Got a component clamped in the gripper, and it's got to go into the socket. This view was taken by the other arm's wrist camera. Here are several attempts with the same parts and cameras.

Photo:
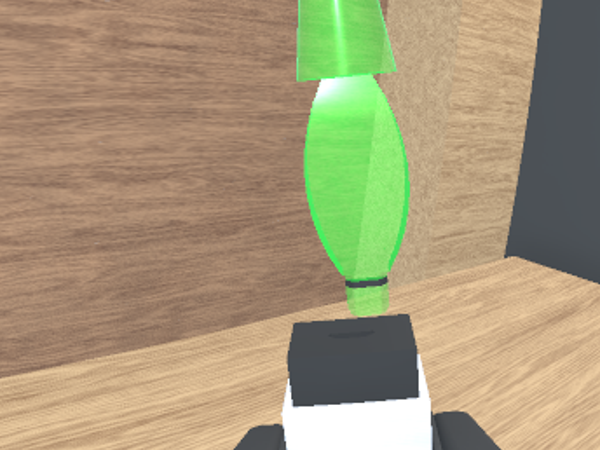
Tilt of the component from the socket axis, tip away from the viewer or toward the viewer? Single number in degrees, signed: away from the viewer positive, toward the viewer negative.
0.0
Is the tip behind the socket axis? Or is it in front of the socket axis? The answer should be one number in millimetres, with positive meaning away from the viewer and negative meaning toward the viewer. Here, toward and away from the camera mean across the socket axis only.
1
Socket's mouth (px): (351, 335)

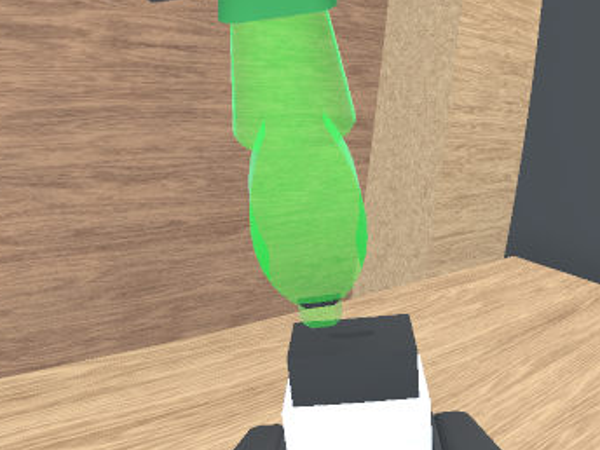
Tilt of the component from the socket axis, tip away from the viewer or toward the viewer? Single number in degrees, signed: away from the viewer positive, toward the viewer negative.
26.7
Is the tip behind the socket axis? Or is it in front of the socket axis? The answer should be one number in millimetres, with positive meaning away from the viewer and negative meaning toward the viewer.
0
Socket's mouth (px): (351, 335)

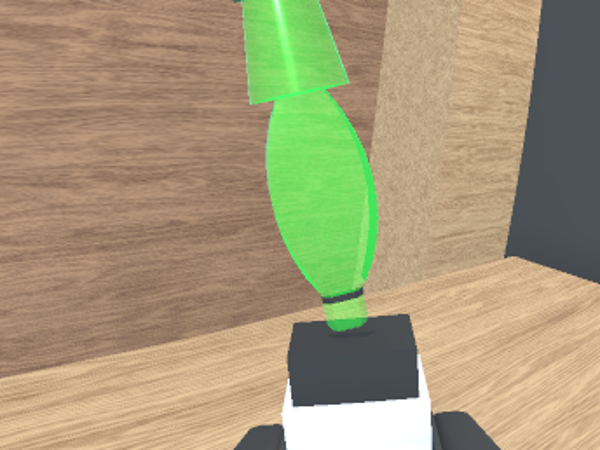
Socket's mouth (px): (351, 335)

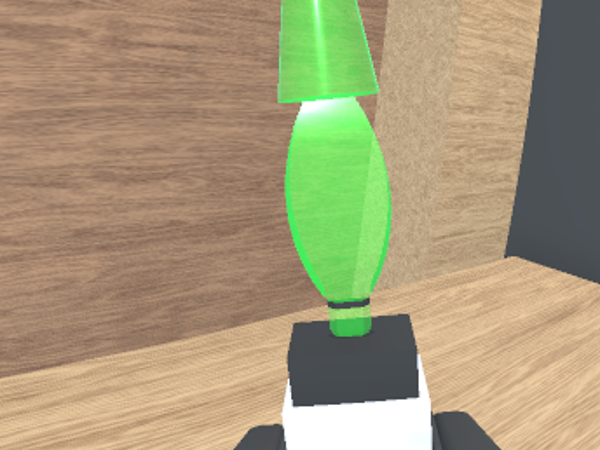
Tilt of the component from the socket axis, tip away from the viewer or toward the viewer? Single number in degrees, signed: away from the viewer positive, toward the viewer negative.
0.0
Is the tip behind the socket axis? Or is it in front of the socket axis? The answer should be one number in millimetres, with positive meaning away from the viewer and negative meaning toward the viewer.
0
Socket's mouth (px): (351, 335)

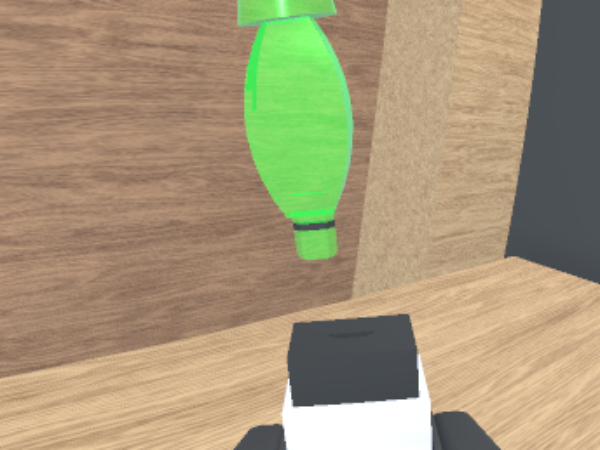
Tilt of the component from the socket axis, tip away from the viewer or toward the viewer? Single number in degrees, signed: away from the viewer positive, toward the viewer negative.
0.6
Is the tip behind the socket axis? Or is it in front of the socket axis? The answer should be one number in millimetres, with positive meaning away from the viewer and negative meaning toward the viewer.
3
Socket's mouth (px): (351, 335)

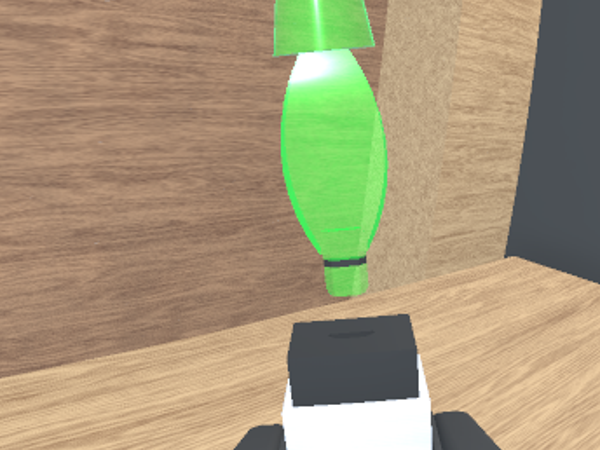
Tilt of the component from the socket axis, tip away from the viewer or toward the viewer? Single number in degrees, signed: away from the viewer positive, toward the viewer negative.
0.0
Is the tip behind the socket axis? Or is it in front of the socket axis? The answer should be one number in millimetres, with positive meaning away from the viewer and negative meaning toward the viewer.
0
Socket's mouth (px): (351, 335)

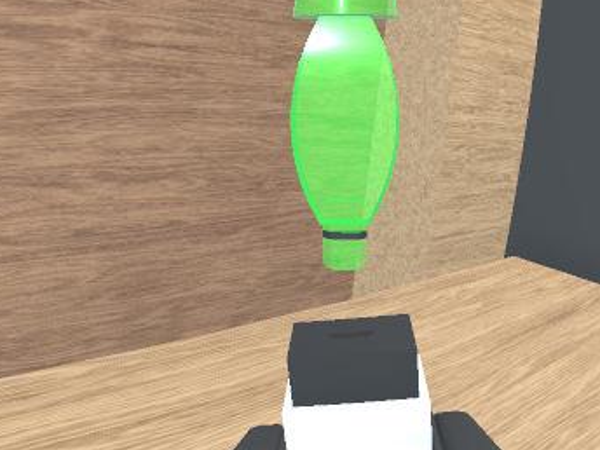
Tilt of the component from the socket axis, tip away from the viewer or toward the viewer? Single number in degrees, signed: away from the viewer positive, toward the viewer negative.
0.5
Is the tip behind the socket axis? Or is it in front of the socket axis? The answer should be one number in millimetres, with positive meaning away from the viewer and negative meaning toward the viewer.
-1
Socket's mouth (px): (351, 335)

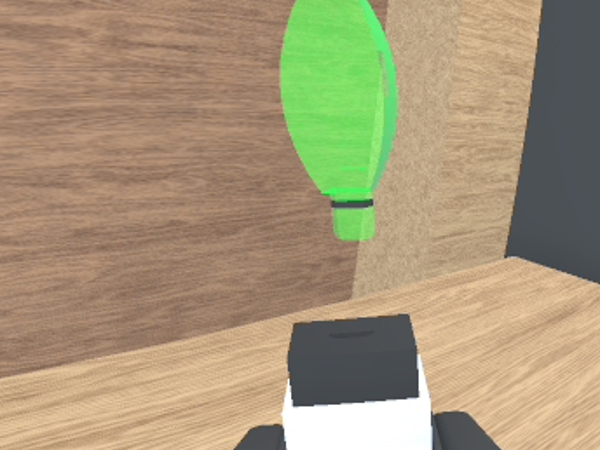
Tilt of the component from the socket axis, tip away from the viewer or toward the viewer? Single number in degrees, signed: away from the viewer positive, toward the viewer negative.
0.0
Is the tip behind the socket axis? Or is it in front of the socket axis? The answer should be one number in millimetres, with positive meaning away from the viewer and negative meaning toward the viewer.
-1
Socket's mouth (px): (351, 335)
